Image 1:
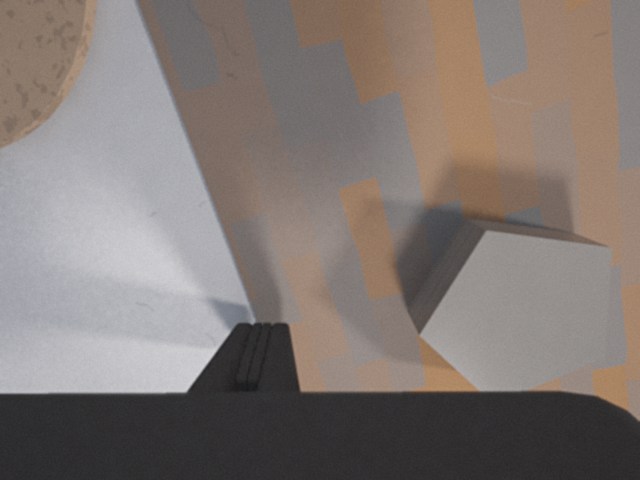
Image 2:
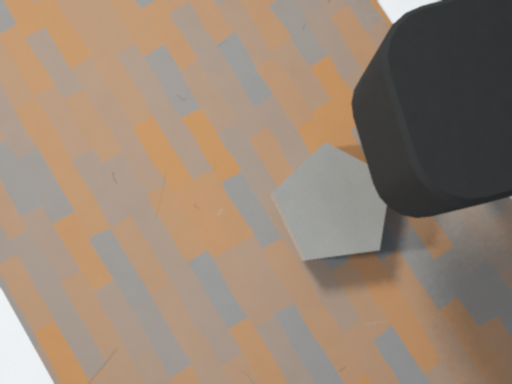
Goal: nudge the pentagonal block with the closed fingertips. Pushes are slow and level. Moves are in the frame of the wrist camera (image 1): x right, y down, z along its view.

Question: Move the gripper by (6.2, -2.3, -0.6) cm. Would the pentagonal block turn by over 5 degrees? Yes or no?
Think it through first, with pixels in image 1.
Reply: The push goes from (263, 343) to (483, 268).
In image 1, it goes mostly right.
The center of mass is at (509, 307). Projected to the push's height, it's at (506, 303).
The push's line passes above the center of mass.
Pushing right, above the center of mass, turns it clockwise.
Answer: Yes
